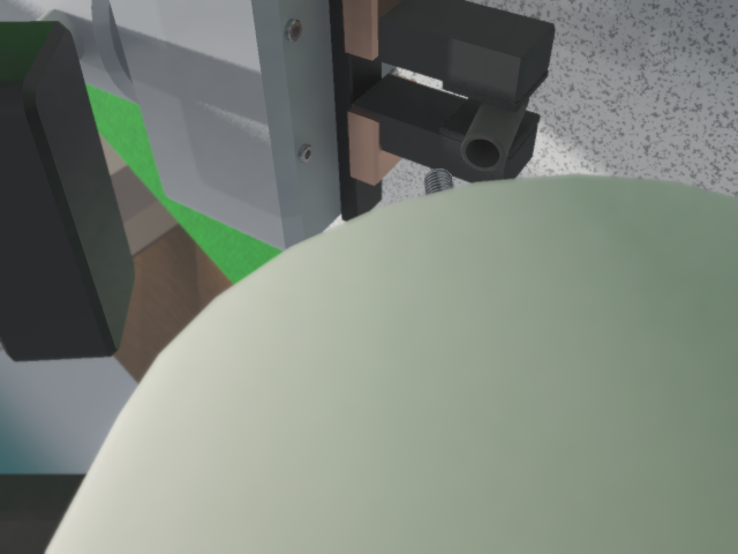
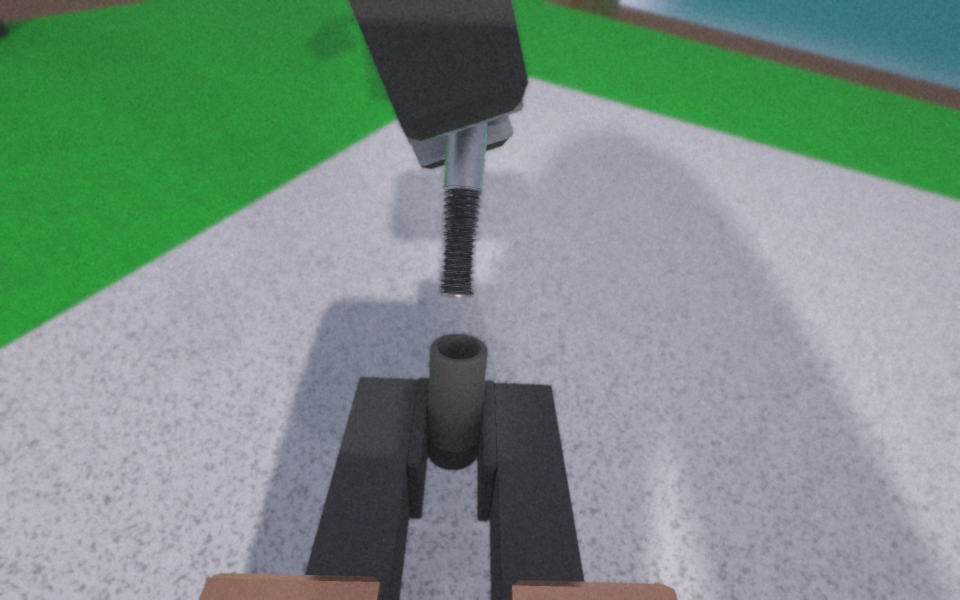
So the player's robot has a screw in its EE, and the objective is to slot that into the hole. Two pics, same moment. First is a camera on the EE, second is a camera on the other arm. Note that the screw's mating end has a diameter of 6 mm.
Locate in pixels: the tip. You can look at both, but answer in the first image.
(438, 178)
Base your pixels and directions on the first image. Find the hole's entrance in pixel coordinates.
(482, 153)
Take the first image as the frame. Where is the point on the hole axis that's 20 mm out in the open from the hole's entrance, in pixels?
(456, 210)
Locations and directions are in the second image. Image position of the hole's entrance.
(459, 347)
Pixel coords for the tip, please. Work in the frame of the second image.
(455, 295)
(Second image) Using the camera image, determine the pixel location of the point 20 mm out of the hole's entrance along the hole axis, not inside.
(465, 236)
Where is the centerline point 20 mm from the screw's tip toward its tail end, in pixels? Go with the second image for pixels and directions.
(465, 158)
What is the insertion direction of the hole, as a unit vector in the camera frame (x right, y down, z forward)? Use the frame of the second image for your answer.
[-0.07, 0.89, 0.44]
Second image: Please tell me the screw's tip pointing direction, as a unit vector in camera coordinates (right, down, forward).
[-0.07, 0.99, 0.09]
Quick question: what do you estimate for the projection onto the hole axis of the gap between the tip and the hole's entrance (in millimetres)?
12.8 mm
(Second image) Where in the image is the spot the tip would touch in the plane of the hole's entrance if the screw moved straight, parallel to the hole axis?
(451, 367)
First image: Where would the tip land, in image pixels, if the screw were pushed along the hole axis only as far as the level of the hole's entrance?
(455, 144)
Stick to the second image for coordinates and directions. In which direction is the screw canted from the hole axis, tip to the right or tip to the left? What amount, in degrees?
Left, 1°
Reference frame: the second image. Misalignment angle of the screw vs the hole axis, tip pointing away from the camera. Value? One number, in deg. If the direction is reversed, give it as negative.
-21
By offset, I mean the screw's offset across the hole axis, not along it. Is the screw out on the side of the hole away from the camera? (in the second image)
No
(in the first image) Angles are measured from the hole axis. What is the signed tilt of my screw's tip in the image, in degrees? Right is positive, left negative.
-21°
